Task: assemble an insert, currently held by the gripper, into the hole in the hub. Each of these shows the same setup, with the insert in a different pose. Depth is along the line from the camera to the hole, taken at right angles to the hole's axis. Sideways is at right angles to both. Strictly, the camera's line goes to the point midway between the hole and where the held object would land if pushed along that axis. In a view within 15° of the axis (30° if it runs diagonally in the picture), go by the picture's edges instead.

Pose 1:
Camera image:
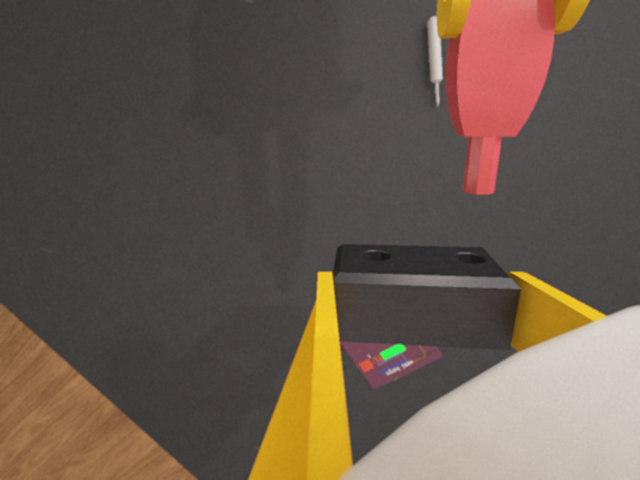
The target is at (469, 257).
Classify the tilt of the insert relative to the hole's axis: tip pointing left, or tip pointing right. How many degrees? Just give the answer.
0°
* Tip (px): (477, 191)
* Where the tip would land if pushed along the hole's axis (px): (469, 257)
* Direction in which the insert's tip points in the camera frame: [0.01, 0.95, 0.32]

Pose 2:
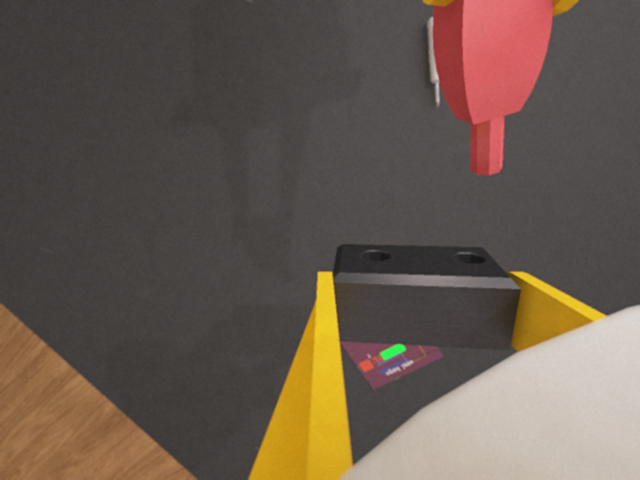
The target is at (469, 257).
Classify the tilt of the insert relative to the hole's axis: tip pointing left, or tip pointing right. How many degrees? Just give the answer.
5° right
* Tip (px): (485, 169)
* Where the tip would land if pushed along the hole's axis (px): (474, 256)
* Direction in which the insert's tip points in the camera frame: [0.22, 0.82, 0.53]

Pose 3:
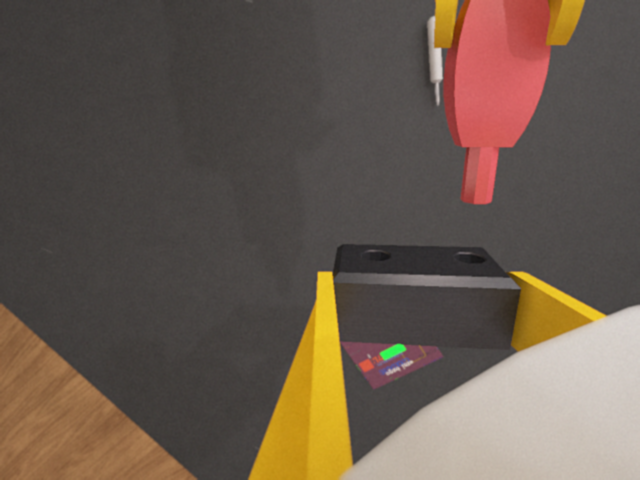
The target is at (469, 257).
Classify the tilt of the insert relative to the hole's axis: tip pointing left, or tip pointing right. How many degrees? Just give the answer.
0°
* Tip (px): (475, 201)
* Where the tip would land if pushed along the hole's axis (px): (468, 257)
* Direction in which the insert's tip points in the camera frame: [0.01, 0.95, 0.32]

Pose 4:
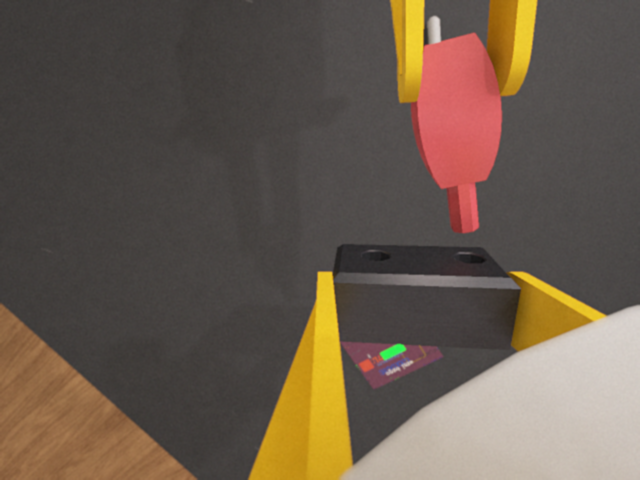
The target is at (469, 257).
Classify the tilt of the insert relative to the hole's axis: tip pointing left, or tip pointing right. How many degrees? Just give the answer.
11° right
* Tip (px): (464, 228)
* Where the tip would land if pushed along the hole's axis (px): (462, 248)
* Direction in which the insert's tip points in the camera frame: [0.23, 0.91, 0.34]

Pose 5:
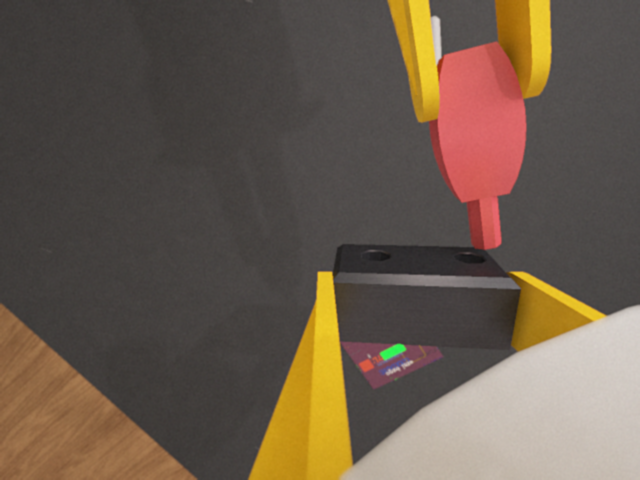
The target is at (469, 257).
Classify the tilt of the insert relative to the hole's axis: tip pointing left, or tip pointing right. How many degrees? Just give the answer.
12° right
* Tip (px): (486, 244)
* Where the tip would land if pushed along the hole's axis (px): (484, 256)
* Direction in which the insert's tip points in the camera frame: [0.23, 0.93, 0.29]

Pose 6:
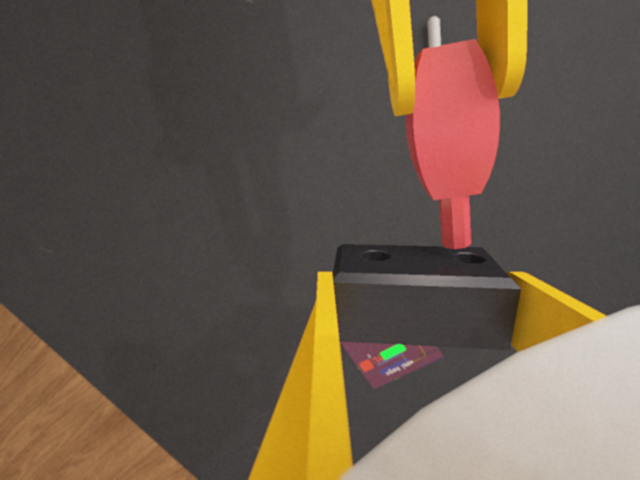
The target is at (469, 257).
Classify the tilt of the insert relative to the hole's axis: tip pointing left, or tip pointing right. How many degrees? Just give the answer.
9° right
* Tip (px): (456, 244)
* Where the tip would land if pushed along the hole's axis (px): (454, 257)
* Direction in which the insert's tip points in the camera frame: [0.16, 0.94, 0.29]

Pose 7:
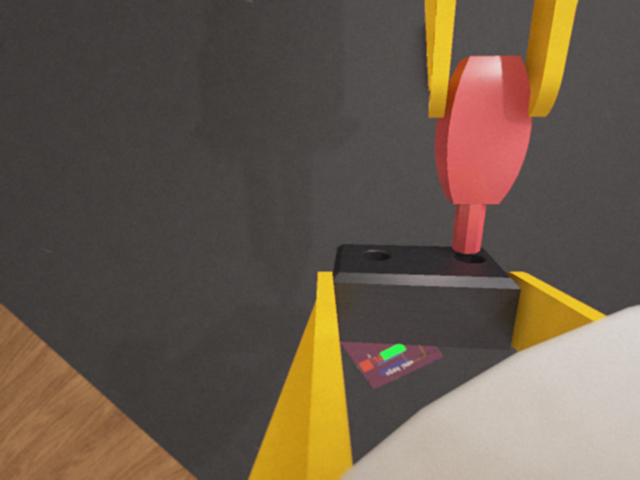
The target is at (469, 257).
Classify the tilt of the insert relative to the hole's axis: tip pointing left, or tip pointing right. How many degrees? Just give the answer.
0°
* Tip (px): (465, 249)
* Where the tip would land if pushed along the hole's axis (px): (465, 252)
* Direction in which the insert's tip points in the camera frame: [0.01, 0.95, 0.32]

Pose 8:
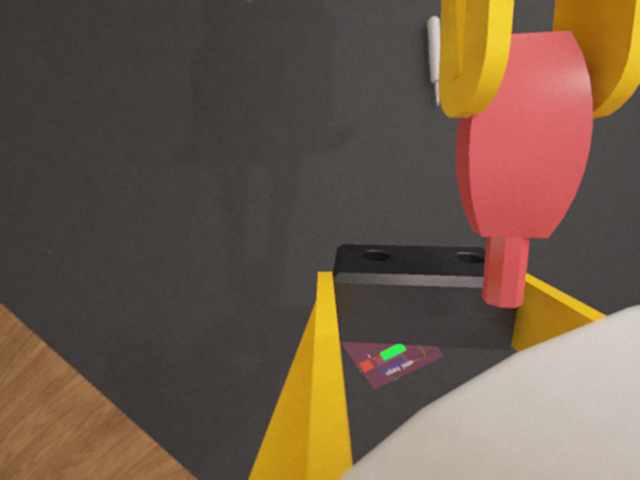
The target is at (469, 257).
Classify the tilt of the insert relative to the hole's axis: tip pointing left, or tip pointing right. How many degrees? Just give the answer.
3° right
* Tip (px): (501, 301)
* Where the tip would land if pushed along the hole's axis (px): (500, 306)
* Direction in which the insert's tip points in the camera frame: [0.01, 0.98, 0.19]
